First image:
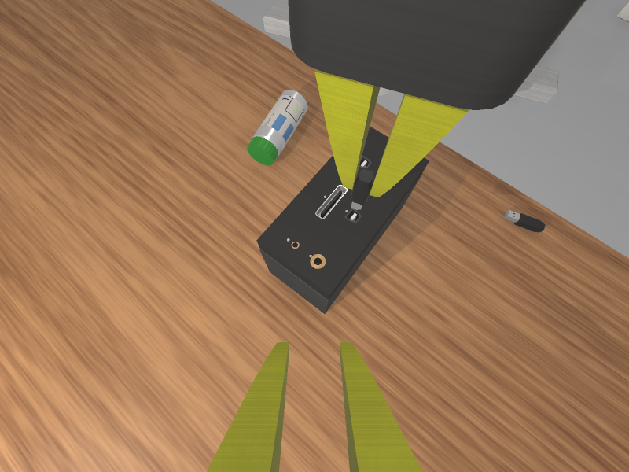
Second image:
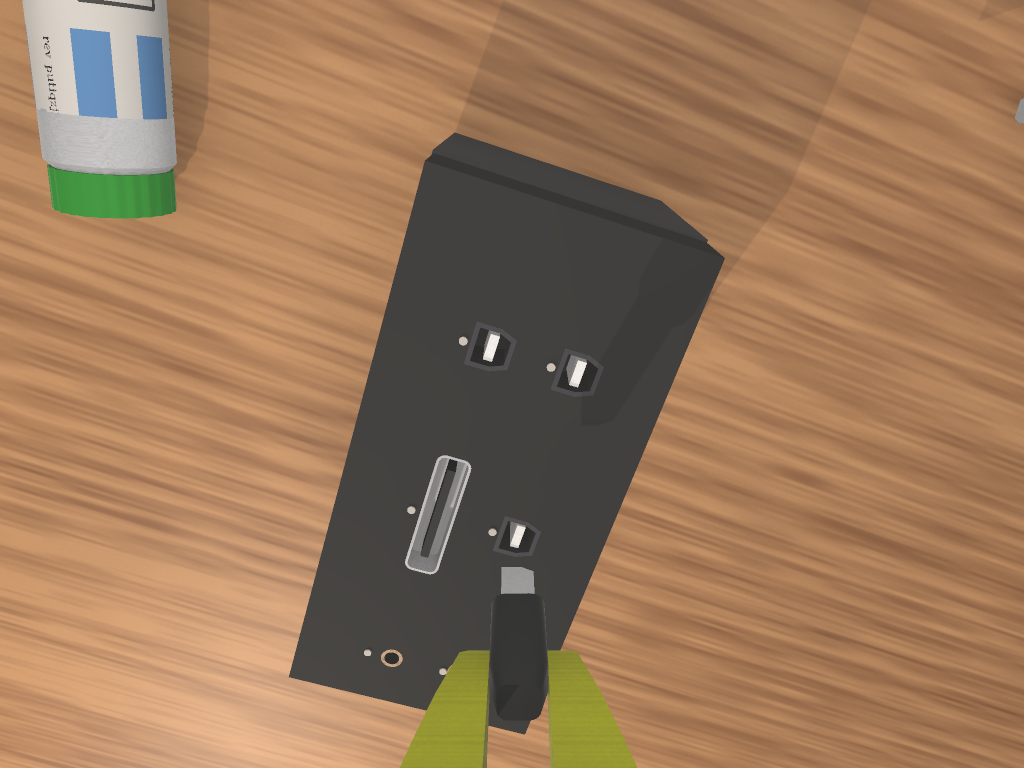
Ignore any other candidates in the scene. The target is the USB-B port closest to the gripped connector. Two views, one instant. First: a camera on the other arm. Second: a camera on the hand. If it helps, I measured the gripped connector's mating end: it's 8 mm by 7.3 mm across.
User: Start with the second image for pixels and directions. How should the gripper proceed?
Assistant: Roll the gripped connector 18° clockwise, as seen from its back end. Then push it straight in.
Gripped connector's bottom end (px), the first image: [356, 205]
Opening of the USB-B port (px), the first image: [353, 216]
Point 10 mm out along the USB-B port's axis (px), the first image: [355, 210]
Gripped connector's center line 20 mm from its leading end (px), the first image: [361, 190]
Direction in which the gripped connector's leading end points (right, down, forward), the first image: [-0.02, 0.38, 0.92]
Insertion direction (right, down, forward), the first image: [-0.01, 0.38, 0.92]
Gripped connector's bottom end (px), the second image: [517, 580]
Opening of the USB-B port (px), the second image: [517, 538]
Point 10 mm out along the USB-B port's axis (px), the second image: [517, 561]
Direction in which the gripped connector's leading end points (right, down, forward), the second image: [-0.01, -0.36, 0.93]
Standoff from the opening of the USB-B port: 18 mm
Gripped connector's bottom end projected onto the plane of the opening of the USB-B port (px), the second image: [517, 538]
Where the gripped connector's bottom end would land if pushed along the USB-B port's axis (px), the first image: [353, 215]
